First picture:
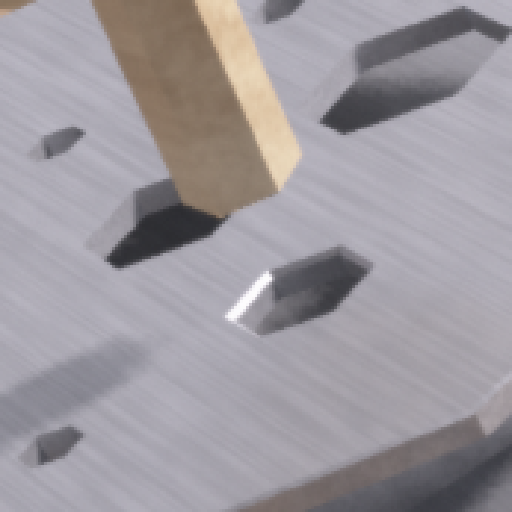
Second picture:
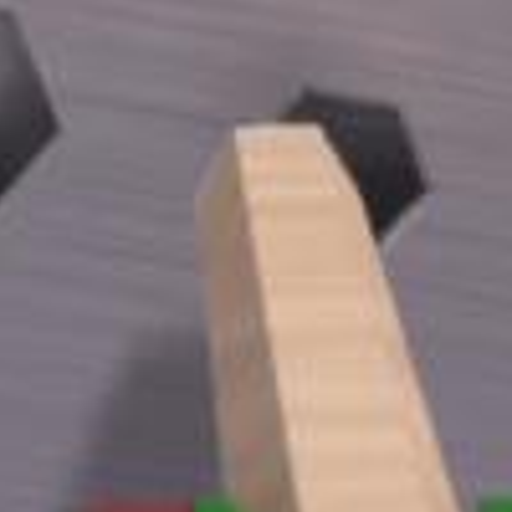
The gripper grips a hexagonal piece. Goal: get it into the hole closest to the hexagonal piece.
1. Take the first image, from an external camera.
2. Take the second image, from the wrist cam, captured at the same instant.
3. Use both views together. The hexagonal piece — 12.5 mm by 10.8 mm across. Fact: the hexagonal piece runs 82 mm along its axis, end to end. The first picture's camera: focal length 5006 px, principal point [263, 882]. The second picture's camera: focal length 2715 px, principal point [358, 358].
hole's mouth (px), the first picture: [300, 291]
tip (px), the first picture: [243, 180]
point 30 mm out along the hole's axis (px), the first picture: [175, 28]
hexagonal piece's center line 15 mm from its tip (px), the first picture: [186, 53]
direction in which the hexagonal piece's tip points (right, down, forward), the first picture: [0.36, 0.73, 0.58]
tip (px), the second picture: [276, 194]
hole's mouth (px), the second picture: [337, 178]
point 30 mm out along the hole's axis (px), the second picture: [334, 291]
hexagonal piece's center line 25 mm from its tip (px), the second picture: [298, 299]
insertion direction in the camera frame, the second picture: [0.00, -0.32, 0.95]
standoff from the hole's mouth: 11 mm
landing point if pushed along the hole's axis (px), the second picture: [280, 158]
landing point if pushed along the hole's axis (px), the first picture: [287, 274]
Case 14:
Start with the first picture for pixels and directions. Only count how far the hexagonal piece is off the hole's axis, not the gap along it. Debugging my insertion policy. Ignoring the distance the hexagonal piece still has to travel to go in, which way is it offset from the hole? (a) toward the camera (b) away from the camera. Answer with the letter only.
b
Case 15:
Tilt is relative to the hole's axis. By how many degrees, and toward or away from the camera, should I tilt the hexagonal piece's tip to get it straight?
5 degrees, toward the camera.
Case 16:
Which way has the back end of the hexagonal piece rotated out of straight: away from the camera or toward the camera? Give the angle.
Toward the camera, 5°
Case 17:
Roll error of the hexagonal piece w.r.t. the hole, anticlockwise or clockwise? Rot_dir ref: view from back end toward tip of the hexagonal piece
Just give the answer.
anticlockwise
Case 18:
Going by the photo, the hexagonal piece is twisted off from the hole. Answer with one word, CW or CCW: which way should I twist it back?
CW
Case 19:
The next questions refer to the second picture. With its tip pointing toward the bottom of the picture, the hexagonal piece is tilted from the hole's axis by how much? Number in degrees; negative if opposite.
-1
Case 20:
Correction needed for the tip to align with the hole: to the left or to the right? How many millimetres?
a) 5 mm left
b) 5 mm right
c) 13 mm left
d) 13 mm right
b
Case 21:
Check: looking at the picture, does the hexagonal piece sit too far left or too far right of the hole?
Too far left
